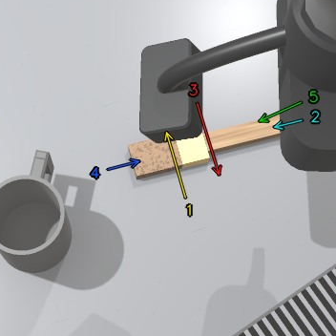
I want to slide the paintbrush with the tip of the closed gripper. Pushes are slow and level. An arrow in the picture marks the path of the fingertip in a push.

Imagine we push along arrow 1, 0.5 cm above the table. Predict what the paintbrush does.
It slides, and turns clockwise by about 30° (seen from above).
